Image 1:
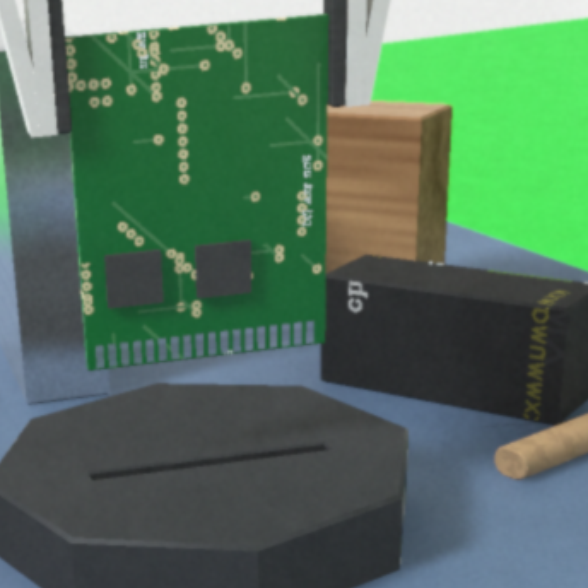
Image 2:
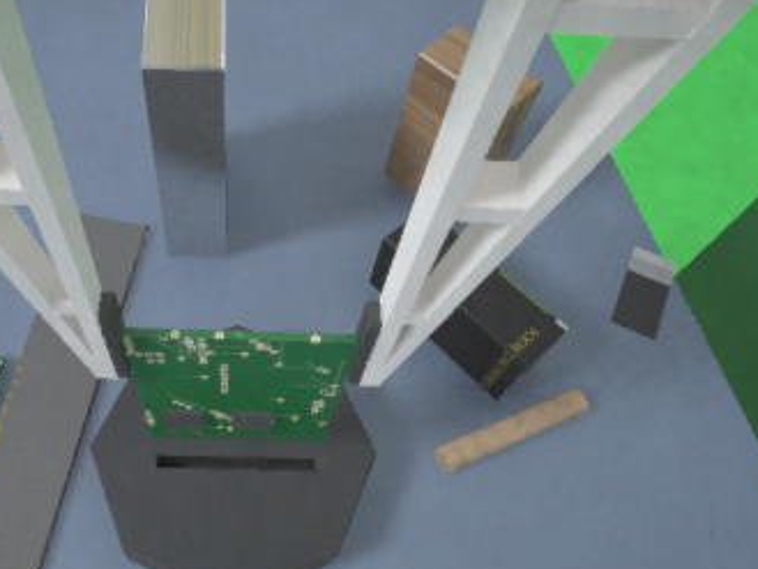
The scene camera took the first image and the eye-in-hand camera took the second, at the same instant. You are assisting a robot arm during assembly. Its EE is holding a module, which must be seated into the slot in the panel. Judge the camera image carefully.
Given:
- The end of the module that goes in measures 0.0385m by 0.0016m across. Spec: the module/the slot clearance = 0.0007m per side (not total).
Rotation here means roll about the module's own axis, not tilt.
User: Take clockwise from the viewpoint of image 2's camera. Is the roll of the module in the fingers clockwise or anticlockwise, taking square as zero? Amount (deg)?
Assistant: 0.0 deg
